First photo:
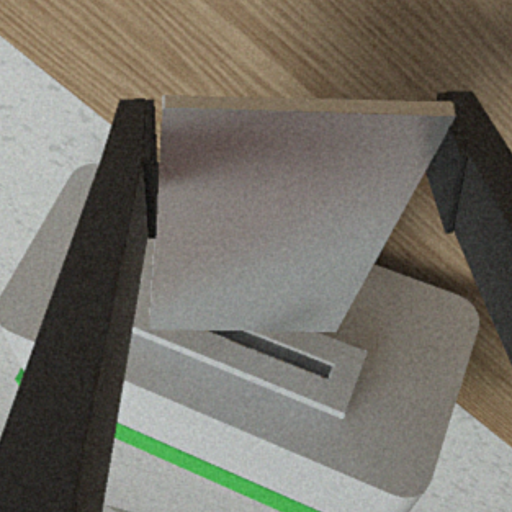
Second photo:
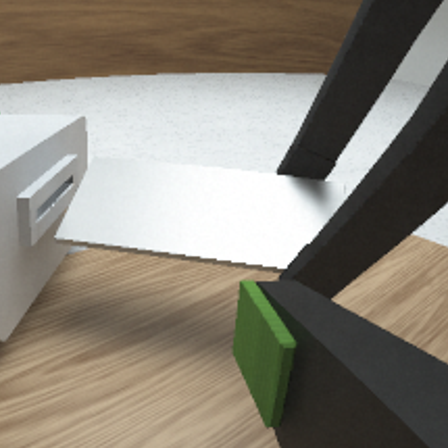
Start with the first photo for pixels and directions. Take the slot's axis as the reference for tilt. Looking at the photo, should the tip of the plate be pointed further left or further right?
It should be pointed further right.
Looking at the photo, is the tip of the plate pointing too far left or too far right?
It's pointing too far left.
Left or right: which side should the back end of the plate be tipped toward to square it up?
Left
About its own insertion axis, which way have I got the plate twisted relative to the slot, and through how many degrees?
Counterclockwise, through 24 degrees.
